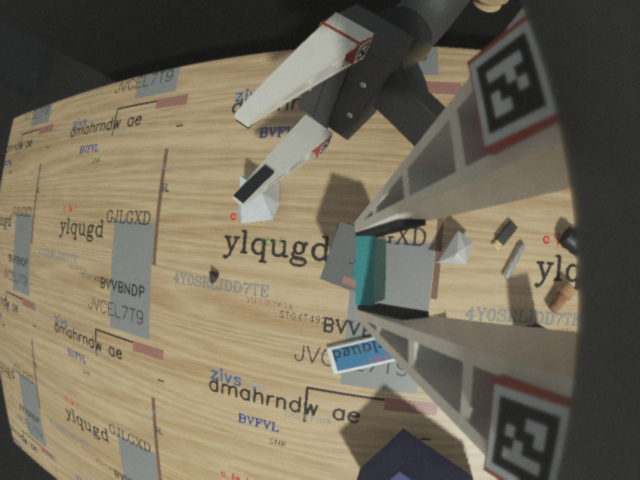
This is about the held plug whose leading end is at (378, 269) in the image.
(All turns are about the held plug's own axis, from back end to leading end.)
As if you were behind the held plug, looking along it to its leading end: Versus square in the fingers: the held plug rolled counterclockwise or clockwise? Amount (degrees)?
clockwise, 3°
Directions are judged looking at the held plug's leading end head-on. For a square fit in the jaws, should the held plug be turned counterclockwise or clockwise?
clockwise
